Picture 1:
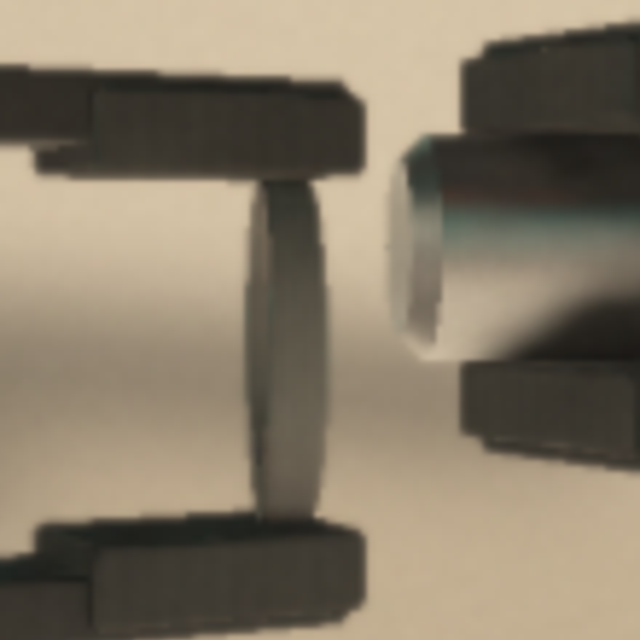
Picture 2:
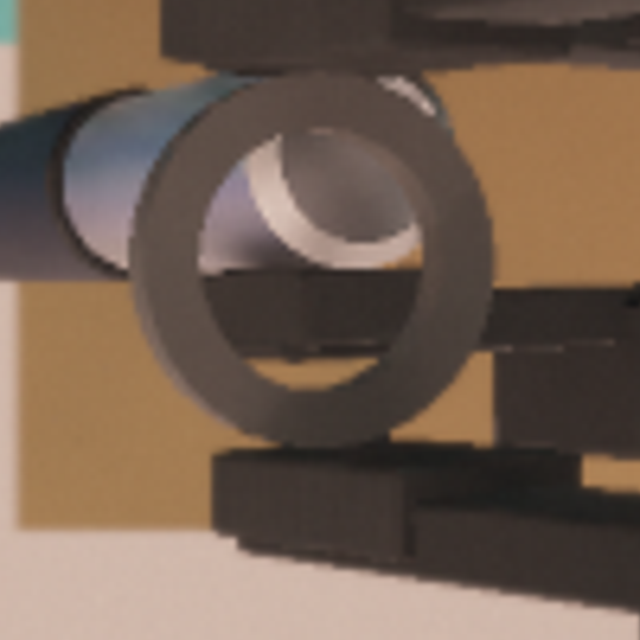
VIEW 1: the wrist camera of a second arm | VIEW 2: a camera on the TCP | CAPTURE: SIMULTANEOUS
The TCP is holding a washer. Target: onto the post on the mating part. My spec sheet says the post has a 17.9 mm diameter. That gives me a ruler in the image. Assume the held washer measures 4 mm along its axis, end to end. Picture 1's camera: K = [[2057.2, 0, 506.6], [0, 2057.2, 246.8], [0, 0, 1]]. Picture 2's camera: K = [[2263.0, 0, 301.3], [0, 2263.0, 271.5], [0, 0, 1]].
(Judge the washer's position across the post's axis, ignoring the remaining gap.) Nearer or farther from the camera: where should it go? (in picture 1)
nearer
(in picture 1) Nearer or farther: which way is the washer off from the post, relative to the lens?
Farther
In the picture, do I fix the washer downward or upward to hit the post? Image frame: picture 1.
Fix it upward in the picture.
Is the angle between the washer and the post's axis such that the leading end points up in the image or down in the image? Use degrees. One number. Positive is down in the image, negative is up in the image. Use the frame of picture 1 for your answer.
0
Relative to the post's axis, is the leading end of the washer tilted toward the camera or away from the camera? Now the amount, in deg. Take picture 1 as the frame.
0 deg
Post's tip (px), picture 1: (398, 247)
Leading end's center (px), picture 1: (309, 348)
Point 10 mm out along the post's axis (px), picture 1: (269, 247)
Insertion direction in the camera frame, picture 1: [0.98, 0.00, 0.20]
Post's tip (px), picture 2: (362, 154)
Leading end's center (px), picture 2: (304, 260)
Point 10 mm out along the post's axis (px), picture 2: (413, 147)
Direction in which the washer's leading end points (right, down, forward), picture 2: [-0.35, 0.00, 0.94]
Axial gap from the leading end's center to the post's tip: 6.1 mm
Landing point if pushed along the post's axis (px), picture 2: (276, 260)
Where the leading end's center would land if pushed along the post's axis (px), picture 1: (384, 347)
